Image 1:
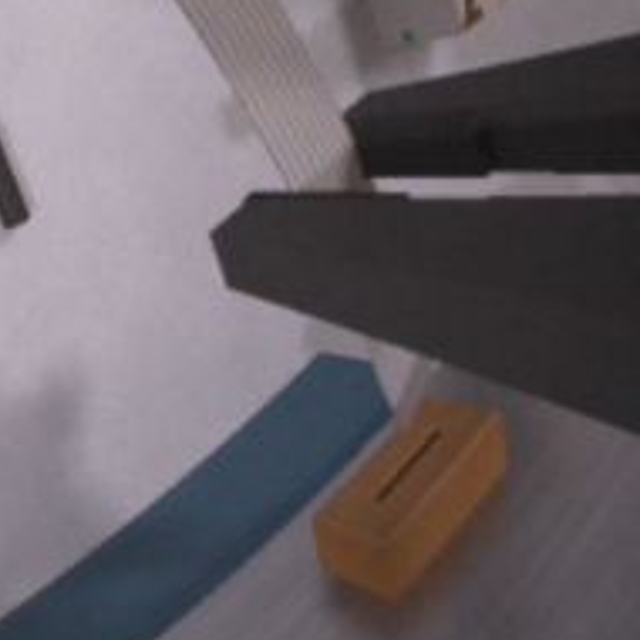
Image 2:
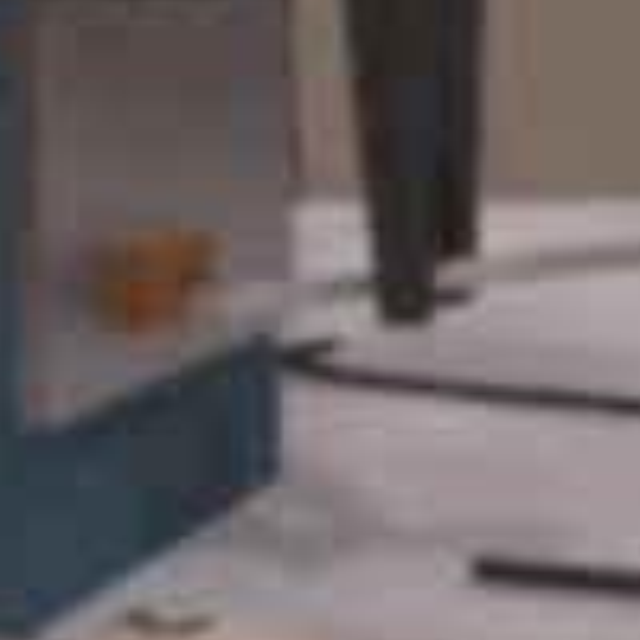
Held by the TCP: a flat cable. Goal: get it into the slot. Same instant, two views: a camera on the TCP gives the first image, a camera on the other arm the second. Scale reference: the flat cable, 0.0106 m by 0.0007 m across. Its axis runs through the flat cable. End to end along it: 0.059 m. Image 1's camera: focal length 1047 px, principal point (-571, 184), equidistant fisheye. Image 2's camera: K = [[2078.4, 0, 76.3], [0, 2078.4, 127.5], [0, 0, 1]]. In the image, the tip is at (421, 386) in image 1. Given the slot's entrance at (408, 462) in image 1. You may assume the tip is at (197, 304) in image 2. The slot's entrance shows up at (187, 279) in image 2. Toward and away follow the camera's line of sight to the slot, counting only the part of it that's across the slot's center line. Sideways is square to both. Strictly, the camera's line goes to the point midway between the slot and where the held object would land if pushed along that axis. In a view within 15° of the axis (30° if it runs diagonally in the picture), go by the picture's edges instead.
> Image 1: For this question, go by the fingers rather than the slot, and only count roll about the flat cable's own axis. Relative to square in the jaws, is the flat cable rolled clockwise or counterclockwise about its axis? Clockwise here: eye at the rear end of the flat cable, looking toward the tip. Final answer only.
Counterclockwise

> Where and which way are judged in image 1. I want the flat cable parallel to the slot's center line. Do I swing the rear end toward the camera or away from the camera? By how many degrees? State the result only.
Away, 16°

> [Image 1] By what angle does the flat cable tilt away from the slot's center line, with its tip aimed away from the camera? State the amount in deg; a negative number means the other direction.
16

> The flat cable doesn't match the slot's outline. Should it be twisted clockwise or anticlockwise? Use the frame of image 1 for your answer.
clockwise

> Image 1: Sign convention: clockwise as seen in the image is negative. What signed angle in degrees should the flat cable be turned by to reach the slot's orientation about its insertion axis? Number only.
-9

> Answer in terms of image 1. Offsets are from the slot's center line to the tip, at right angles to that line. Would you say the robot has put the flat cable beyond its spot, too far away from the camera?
Yes

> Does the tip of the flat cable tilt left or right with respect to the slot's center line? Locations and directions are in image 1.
Right
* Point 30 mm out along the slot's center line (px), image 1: (340, 180)
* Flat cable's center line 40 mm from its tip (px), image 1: (275, 76)
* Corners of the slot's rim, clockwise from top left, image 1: (433, 427), (442, 429), (380, 499), (371, 496)
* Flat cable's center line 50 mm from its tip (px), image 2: (614, 256)
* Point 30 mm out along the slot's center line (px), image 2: (418, 283)
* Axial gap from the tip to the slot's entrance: 4 mm
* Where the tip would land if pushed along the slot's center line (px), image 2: (167, 303)
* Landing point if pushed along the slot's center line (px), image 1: (427, 419)
